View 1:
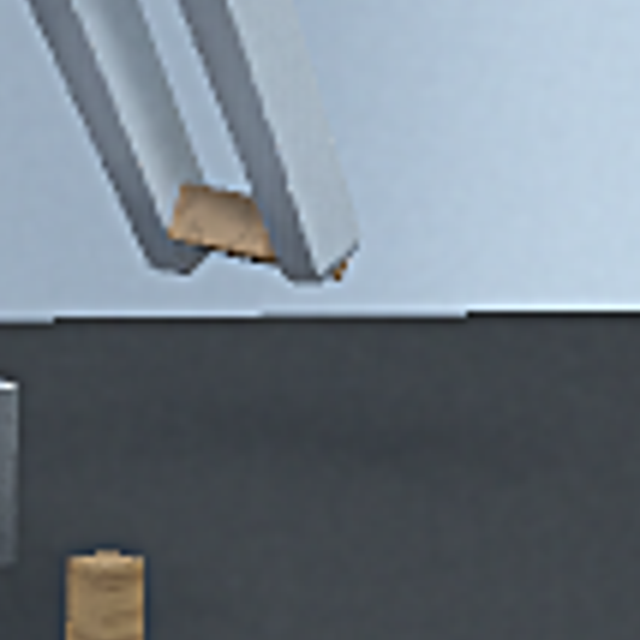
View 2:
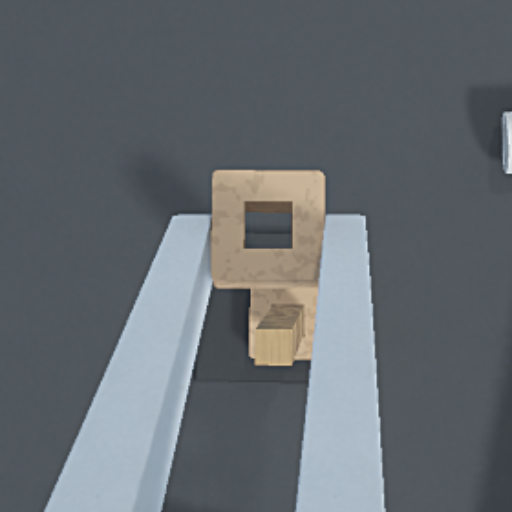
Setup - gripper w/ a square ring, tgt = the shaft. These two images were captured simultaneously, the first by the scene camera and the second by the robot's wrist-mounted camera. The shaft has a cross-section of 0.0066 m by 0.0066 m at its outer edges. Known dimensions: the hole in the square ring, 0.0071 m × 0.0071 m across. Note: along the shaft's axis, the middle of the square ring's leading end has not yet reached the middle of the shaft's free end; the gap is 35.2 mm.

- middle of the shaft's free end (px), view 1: (106, 560)
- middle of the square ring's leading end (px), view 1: (253, 259)
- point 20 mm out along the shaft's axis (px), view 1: (110, 399)
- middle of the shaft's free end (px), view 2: (273, 347)
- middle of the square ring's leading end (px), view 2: (268, 235)
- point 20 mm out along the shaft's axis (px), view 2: (263, 365)
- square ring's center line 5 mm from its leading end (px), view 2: (268, 228)
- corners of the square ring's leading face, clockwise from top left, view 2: (215, 182), (322, 183), (322, 288), (213, 288)
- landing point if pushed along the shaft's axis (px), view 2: (285, 225)
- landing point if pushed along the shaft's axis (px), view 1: (243, 537)
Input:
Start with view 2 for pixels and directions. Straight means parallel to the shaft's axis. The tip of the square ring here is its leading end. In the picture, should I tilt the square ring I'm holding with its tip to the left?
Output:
No
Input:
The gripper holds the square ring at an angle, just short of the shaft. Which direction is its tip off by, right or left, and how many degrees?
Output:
Left, 4.6 degrees
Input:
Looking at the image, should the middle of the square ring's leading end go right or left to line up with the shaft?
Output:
left
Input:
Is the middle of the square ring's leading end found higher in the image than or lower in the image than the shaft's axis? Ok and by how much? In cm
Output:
2.22 cm higher
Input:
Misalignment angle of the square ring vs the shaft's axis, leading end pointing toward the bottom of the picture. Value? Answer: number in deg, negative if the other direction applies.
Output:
15.5
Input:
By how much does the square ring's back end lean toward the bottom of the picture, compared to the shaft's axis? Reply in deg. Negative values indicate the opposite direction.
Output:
-15.5
